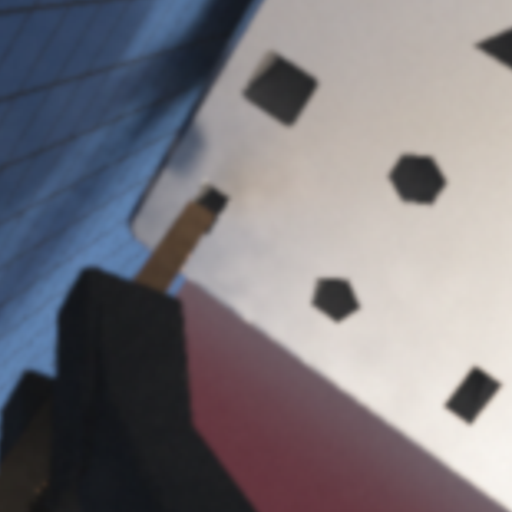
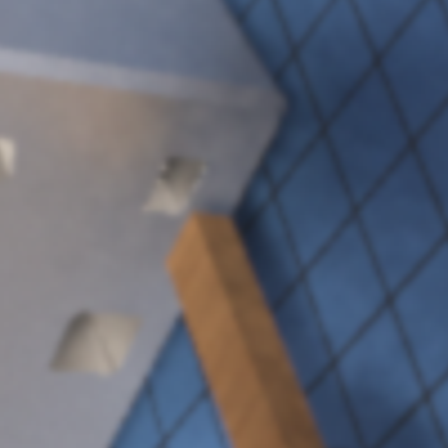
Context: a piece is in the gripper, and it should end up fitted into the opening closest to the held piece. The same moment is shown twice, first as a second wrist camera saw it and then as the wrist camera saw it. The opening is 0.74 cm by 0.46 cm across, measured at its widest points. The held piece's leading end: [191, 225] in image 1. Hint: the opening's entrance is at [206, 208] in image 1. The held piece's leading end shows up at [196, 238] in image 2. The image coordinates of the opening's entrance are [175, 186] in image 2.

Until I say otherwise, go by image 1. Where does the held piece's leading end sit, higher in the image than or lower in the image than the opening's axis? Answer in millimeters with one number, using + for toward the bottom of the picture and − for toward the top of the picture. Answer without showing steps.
0

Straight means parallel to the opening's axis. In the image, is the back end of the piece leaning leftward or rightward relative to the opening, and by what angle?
Rightward, 4.7°

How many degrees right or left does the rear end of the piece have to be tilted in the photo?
4.7° left.
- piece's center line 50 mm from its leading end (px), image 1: [75, 397]
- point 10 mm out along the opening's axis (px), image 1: [183, 232]
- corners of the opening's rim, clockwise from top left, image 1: [204, 181], [230, 198], [207, 234], [182, 217]
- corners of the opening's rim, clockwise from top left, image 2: [170, 157], [207, 161], [180, 214], [144, 210]
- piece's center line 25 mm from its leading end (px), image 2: [266, 416]
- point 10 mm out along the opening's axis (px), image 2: [207, 247]
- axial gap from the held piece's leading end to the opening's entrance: 8 mm
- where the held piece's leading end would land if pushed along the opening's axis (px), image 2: [171, 189]
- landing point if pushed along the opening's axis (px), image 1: [209, 206]

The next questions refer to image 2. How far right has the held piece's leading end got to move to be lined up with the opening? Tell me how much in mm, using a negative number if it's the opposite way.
1
